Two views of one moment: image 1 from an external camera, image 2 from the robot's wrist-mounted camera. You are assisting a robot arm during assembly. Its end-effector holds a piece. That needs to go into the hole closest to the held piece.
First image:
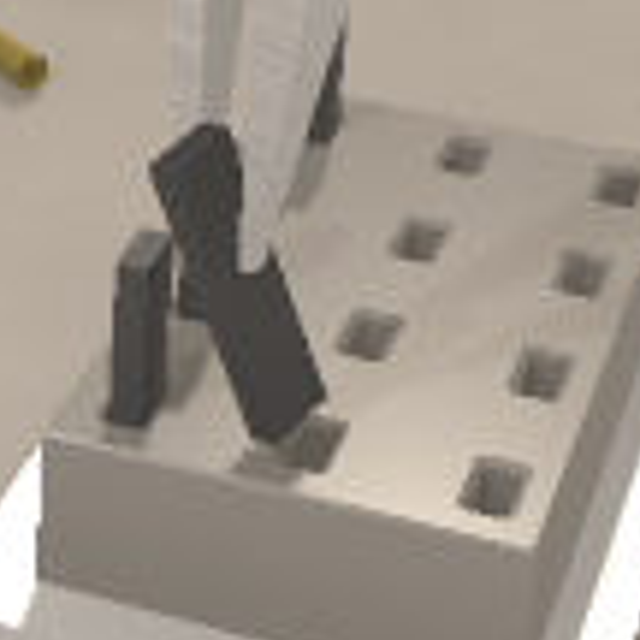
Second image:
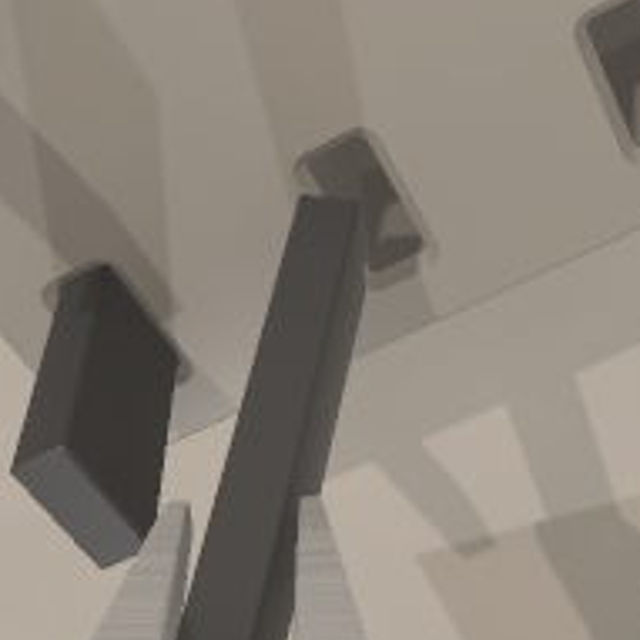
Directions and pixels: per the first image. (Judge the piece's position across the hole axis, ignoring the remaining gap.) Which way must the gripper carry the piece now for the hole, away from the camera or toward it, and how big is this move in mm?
Toward the camera, 1 mm.
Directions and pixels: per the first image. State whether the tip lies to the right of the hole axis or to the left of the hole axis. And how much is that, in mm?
4 mm left
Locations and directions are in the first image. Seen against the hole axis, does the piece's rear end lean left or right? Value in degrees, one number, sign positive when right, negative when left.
-21
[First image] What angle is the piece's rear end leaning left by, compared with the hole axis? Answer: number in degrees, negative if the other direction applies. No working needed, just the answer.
21
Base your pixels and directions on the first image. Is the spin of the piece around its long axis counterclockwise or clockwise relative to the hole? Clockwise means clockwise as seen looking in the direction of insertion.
clockwise
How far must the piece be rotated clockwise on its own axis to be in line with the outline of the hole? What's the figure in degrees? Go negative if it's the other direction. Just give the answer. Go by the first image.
-27
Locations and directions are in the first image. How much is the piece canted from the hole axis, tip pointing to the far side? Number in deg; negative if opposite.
6
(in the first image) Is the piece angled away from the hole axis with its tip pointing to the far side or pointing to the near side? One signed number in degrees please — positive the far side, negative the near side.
6
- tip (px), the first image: (290, 418)
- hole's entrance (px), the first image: (311, 442)
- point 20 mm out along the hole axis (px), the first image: (320, 347)
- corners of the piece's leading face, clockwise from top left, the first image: (253, 438), (304, 392), (326, 399), (275, 446)
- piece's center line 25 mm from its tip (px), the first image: (248, 308)
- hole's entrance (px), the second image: (368, 213)
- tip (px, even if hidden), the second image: (334, 244)
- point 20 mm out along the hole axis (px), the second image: (376, 307)
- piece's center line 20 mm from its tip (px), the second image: (298, 387)
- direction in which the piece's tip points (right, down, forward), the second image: [0.15, -0.83, 0.54]
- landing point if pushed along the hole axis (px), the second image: (333, 228)
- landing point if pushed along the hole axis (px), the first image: (288, 436)
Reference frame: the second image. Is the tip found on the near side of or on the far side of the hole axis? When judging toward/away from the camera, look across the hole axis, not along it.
far side
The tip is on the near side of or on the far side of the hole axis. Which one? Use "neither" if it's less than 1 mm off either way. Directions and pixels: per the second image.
far side
